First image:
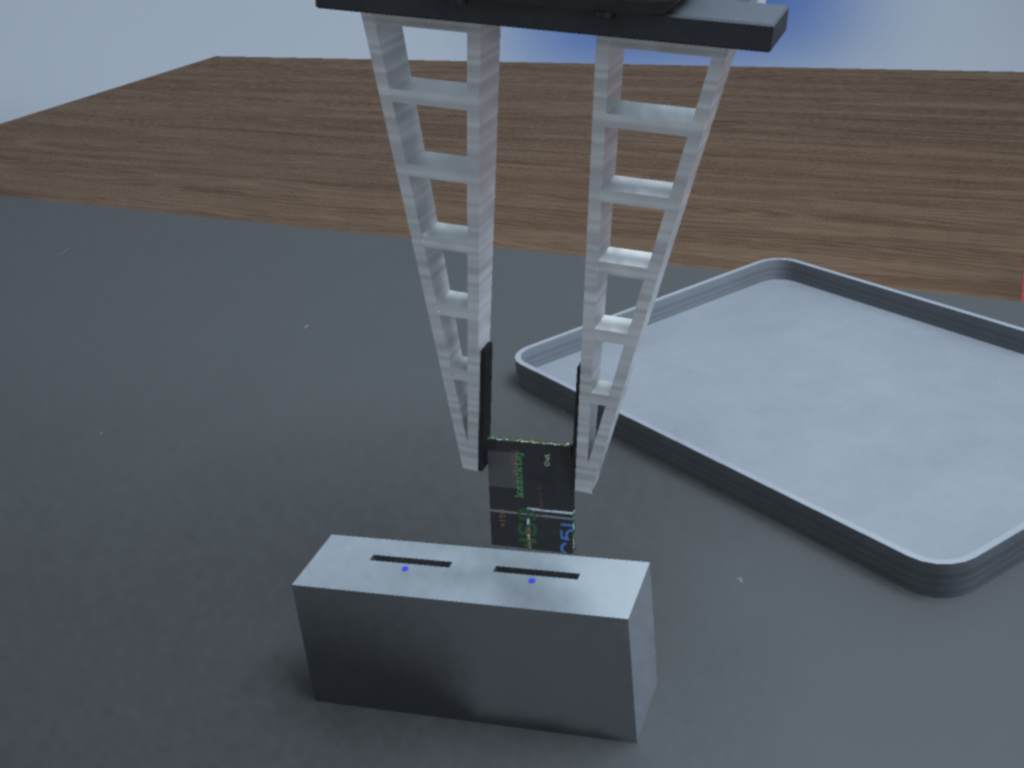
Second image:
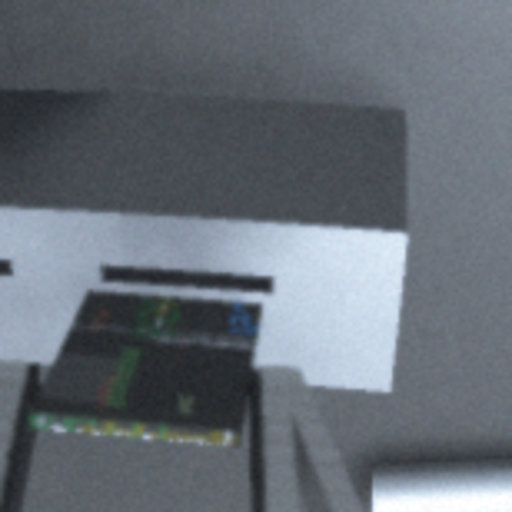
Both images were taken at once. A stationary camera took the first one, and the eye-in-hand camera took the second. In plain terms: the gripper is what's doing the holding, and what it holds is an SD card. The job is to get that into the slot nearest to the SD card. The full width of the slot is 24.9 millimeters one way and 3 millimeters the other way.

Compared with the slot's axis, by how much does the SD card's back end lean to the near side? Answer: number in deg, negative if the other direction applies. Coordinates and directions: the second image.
7
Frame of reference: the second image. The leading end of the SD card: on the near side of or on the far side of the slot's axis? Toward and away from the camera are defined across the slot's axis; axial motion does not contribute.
near side
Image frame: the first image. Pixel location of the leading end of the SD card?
x=533, y=547
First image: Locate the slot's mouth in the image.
x=536, y=572
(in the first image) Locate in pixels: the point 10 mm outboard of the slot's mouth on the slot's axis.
x=533, y=542
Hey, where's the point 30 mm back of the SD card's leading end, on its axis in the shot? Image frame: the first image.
x=529, y=447
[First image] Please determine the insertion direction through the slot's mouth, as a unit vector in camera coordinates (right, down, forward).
[0.10, 0.90, 0.42]
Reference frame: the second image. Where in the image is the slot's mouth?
x=186, y=279
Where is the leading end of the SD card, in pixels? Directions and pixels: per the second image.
x=174, y=302
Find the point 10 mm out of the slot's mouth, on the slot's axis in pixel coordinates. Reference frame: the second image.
x=174, y=318
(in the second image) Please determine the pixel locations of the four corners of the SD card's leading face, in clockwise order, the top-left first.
x=87, y=289, x=263, y=302, x=262, y=316, x=88, y=302
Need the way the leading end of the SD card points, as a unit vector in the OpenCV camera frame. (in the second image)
[0.12, -0.55, 0.83]
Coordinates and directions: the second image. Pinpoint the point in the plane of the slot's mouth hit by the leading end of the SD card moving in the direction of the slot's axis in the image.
x=183, y=273
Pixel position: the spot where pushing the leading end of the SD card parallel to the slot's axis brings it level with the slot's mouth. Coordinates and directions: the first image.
x=535, y=570
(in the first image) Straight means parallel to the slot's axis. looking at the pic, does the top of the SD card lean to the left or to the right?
right
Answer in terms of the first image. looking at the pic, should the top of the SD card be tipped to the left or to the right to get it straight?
left
